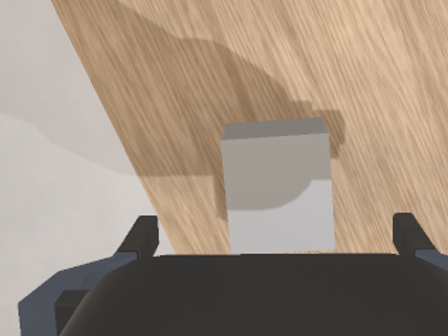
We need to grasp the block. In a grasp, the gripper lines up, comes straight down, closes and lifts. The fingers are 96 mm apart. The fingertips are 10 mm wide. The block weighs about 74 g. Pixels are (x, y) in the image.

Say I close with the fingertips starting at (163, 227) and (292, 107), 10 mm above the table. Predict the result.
It slips out as the fingers close.
